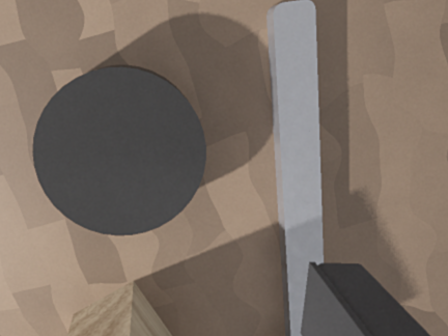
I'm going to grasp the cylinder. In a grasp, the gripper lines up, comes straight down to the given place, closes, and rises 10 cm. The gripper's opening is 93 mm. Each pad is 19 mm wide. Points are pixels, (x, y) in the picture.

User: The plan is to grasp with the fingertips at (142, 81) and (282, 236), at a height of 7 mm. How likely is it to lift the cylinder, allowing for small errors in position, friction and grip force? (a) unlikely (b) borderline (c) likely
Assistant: a
